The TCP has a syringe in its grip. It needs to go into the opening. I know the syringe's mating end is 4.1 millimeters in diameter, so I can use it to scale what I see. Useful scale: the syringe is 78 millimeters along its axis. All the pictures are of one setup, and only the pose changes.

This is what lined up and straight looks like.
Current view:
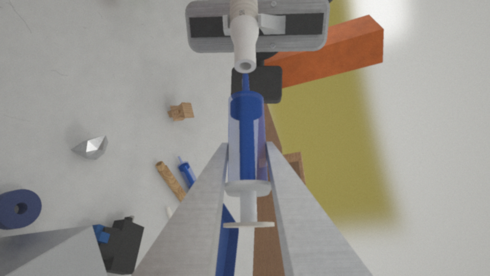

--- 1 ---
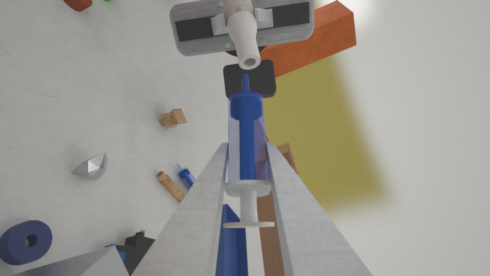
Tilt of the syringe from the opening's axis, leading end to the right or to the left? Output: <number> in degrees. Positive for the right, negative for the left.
8.6
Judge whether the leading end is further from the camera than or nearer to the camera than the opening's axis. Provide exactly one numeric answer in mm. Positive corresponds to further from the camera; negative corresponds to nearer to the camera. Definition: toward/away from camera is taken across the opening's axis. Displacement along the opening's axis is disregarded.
0.4
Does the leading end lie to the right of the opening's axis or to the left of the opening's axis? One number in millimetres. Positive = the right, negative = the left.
-3.9
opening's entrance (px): (249, 62)
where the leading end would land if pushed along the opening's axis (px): (243, 64)

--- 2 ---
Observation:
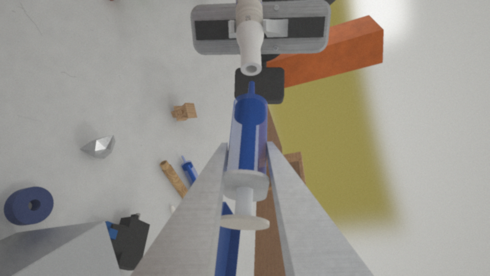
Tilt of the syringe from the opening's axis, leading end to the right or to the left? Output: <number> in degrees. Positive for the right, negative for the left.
4.3
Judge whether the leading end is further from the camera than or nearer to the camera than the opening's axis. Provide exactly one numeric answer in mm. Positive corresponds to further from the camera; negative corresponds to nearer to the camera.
0.1
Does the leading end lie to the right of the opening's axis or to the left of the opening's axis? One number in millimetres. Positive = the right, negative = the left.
0.2
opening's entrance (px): (251, 69)
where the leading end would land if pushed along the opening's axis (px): (251, 69)

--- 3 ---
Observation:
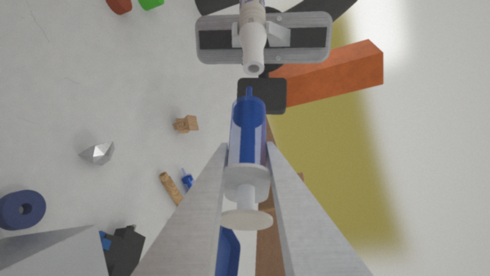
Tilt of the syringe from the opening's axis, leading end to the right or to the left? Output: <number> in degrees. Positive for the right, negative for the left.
1.6
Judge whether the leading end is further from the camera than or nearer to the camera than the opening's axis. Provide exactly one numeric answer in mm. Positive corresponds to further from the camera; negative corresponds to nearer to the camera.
6.0
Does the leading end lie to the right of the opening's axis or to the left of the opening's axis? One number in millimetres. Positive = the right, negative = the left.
-2.7
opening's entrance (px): (253, 68)
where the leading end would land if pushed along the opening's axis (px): (249, 75)

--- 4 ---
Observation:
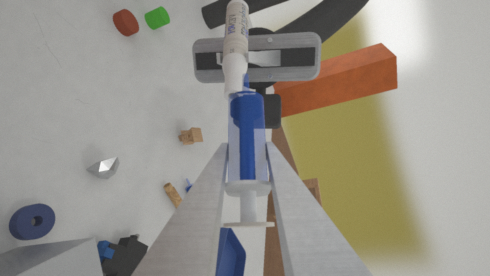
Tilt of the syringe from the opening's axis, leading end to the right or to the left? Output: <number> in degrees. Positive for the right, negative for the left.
-2.4
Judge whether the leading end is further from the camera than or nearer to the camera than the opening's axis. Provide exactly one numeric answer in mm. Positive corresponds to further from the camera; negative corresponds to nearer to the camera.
-22.5
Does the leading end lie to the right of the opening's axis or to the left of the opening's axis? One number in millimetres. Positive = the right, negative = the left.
6.6
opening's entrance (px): (233, 96)
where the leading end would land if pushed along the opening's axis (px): (245, 71)
